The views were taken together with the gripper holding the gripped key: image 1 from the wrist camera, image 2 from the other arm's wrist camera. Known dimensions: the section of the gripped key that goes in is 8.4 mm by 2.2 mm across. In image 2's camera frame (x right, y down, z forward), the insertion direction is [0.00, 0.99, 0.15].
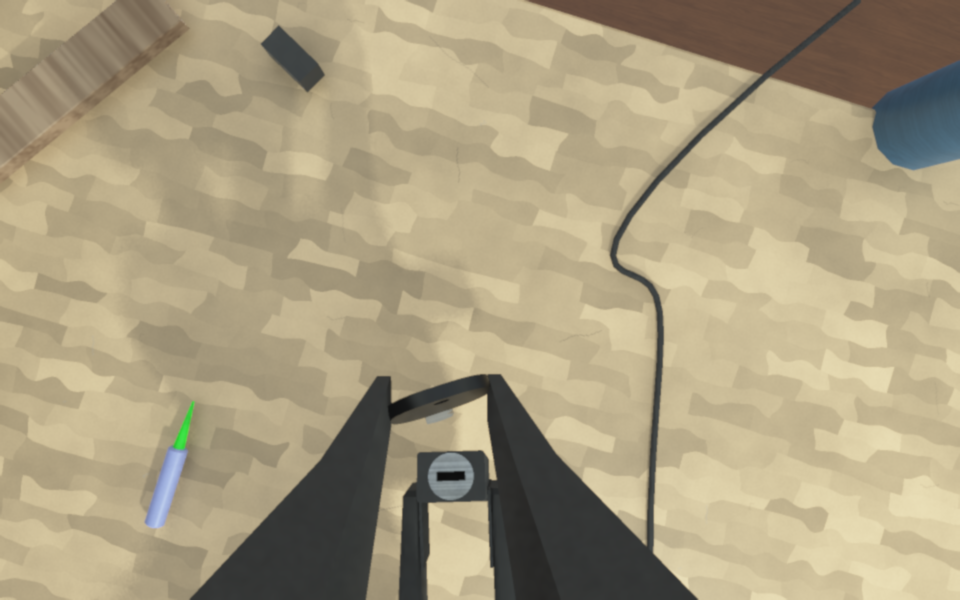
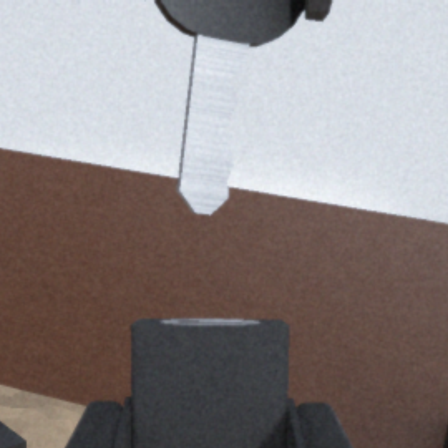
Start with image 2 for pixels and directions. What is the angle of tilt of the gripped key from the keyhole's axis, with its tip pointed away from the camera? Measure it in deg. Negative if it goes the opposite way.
1
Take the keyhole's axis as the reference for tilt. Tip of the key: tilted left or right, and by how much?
Left by 7°
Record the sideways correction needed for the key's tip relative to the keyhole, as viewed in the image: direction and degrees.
Right, 7°
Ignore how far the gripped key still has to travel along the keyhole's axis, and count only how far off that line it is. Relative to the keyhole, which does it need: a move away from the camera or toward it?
toward
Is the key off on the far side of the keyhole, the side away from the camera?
Yes
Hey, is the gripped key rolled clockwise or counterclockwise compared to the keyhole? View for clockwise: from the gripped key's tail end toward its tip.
counterclockwise
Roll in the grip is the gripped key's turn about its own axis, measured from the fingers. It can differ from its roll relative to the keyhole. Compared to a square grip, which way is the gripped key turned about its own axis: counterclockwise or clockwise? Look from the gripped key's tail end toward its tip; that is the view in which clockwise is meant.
counterclockwise
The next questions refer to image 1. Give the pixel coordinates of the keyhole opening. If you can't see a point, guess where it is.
[450, 476]
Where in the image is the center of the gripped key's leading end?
[439, 417]
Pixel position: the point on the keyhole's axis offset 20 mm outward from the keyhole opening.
[443, 473]
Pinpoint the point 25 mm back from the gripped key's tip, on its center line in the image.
[439, 406]
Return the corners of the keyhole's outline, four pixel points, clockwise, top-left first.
[436, 471], [465, 470], [465, 480], [436, 481]
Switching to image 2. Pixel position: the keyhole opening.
[209, 322]
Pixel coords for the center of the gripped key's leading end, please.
[201, 213]
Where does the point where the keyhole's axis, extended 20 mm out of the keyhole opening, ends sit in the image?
[211, 178]
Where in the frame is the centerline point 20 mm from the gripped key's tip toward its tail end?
[217, 82]
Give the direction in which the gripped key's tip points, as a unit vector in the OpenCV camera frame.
[-0.12, 0.98, 0.17]
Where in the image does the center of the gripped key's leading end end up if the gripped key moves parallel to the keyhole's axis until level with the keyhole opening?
[200, 315]
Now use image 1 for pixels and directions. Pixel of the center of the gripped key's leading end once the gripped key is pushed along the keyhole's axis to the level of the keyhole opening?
[445, 423]
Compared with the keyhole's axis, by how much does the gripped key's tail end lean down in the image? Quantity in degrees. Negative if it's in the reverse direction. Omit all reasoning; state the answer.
1
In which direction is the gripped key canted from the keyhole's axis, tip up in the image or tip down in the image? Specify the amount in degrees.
1 deg up
